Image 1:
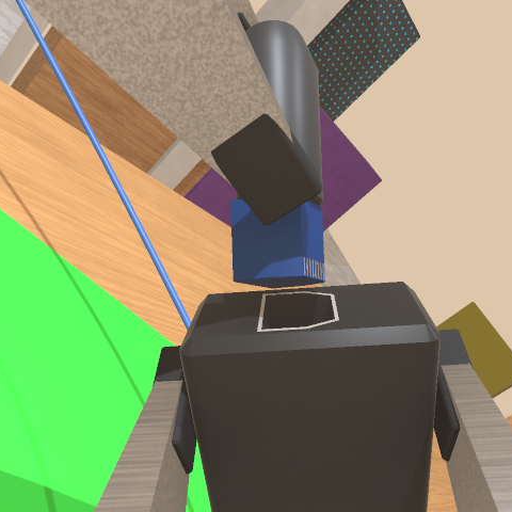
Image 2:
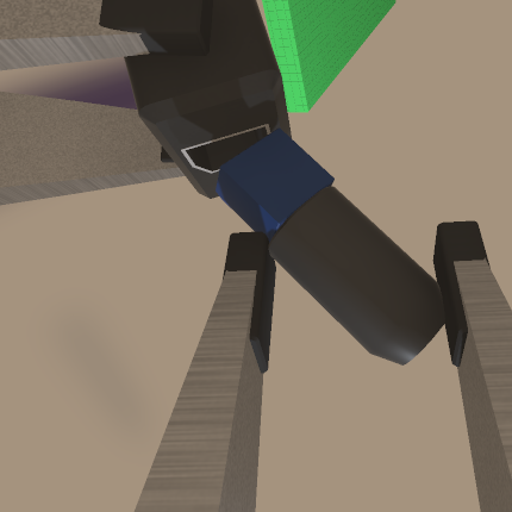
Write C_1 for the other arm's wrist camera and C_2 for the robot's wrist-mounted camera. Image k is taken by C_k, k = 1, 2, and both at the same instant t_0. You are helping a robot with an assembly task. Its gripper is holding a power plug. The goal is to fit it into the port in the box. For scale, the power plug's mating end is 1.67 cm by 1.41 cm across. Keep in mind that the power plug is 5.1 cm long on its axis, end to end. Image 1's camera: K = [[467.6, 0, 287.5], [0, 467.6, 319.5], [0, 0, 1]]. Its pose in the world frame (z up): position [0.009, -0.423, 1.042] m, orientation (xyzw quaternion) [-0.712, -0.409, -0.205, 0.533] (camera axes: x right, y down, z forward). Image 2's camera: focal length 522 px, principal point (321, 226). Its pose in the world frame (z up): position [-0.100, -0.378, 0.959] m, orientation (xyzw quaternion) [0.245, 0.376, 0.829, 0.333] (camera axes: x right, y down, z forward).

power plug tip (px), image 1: (283, 282)
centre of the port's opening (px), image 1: (298, 309)
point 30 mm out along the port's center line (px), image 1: (287, 158)
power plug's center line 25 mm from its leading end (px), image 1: (279, 164)
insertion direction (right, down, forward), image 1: [0.07, 0.90, 0.43]
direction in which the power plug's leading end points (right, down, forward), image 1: [0.04, 1.00, -0.04]
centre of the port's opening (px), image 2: (231, 151)
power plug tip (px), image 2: (244, 166)
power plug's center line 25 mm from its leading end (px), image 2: (329, 247)
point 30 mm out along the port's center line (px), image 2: (270, 281)
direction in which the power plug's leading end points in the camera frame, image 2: [-0.72, -0.68, 0.16]
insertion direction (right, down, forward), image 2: [-0.31, -0.92, 0.24]
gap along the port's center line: 5.3 mm
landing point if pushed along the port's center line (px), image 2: (238, 144)
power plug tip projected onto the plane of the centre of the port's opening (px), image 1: (285, 305)
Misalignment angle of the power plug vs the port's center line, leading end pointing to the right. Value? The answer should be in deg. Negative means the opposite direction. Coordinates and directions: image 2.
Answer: -28
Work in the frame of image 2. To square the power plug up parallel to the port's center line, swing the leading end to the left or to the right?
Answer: right
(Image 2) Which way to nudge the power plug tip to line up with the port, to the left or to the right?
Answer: left
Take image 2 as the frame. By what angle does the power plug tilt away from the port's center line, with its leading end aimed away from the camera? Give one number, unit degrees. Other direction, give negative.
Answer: 0
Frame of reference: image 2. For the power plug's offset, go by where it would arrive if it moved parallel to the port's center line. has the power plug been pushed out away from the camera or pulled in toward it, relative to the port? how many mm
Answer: pulled in toward the camera, 2.8 mm
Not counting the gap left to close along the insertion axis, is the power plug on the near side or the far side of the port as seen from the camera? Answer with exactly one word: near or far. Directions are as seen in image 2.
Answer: near
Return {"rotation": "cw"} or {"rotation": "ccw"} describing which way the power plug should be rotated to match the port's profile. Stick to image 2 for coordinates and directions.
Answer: {"rotation": "ccw"}
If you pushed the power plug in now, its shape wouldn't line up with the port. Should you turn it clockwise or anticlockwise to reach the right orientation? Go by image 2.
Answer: Turn it anticlockwise.
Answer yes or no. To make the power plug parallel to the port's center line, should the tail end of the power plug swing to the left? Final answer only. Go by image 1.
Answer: yes
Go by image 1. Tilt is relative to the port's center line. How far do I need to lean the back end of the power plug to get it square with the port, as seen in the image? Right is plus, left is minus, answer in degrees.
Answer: -2°
